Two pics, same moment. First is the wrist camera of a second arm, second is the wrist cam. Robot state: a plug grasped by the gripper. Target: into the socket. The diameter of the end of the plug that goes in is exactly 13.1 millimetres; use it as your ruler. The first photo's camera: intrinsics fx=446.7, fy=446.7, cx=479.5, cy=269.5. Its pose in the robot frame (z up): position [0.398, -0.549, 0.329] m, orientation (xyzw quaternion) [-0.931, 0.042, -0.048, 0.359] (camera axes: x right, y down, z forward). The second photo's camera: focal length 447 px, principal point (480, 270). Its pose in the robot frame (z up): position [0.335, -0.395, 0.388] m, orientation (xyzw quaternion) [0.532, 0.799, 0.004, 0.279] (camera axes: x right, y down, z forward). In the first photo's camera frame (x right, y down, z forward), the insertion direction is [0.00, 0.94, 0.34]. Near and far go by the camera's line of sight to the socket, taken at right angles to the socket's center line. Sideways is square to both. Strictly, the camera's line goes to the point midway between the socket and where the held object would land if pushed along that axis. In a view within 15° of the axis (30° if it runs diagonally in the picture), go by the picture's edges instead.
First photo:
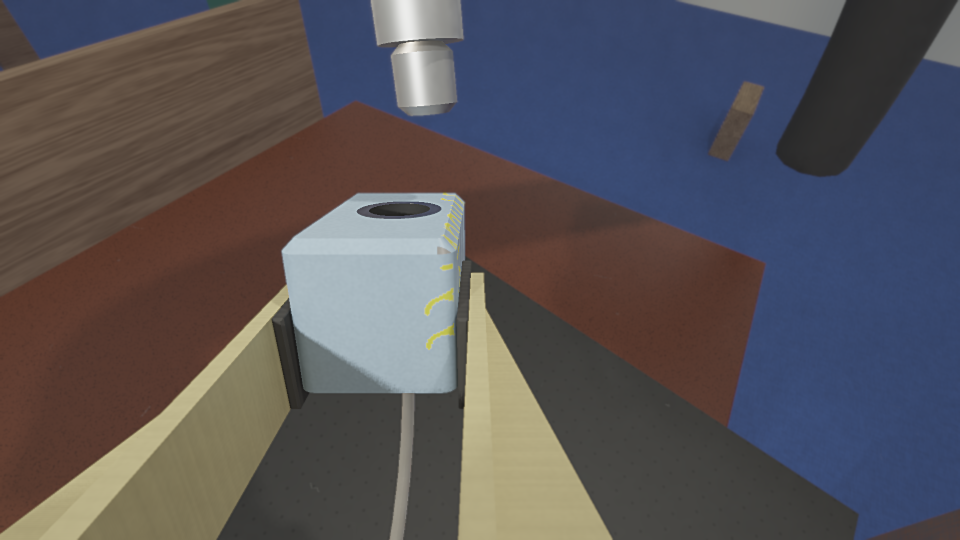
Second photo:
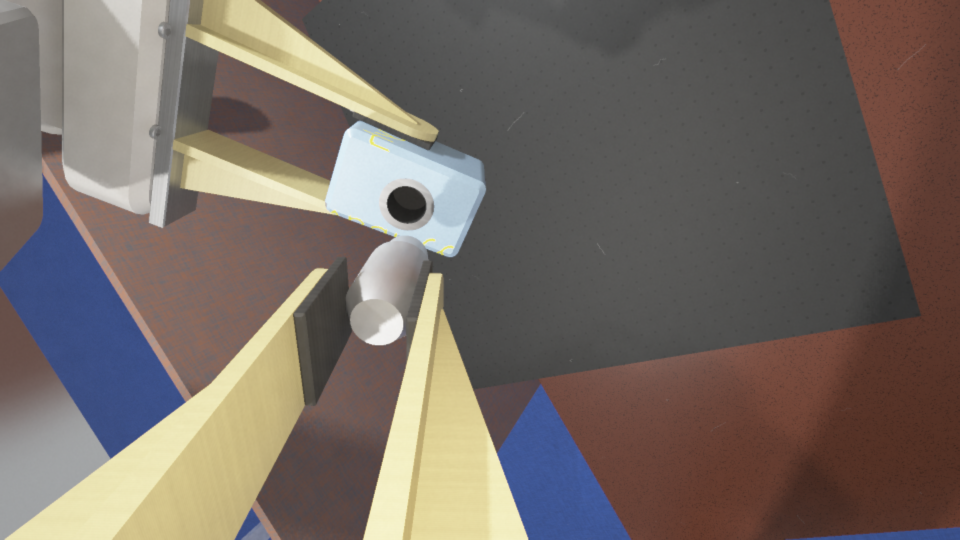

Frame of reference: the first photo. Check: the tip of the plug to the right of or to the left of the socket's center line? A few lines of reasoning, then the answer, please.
Tip at (428, 113), socket at (399, 209)
Gap along the axis ≈ 20.4 mm
Pushed straight in, it lands at (432, 204)
Its miss has a component of 32.5 px right
Scale that way ≈ 4.36 px/mm
Offset = 32.5 / 4.36 = 7.5 mm
So: Right
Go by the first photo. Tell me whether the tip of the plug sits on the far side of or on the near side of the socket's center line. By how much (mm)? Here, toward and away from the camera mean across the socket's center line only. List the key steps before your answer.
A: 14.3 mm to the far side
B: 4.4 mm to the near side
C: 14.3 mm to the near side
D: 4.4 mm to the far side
The first photo: tip at (428, 113), socket at (399, 209)
The second photo: tip at (407, 253), socket at (406, 205)
Let g be the gap along the axis, d the offset away from the first photo's camera, and s the offset to the right in the first photo
s ≈ 7.5 mm
In the first photo it looks 20.8 mm out along the axis: 0.98 g + 0.2 d - 0.01 s = 20.8
In the second photo it looks 5.5 mm across the axis (right is positive): 0.99 d + 0.15 s = 5.5
Solving: g = 20.4 mm, d = 4.4 mm
So: D
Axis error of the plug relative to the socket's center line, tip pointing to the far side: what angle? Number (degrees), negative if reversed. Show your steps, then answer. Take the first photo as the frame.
If it were straight, the plug would be seen about 90° from end-on
It's seen about 87° from end-on
Its tail end leans 90 - 87 = 3° to the near side, so its tip points to the far side
So: 3
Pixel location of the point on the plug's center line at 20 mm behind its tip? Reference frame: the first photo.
(417, 10)
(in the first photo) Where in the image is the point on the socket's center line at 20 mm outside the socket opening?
(394, 115)
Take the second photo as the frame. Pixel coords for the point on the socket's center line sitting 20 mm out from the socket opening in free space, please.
(398, 227)
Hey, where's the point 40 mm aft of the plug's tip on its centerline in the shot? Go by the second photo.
(379, 315)
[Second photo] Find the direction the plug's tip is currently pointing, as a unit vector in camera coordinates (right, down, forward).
[0.01, -0.39, 0.92]
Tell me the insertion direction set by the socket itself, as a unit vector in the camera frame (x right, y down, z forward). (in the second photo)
[-0.01, -0.47, 0.88]
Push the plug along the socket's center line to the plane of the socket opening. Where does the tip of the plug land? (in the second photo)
(415, 227)
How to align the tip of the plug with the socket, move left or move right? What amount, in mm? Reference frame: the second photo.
Left, 5.2 mm
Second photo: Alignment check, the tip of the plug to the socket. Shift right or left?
Left
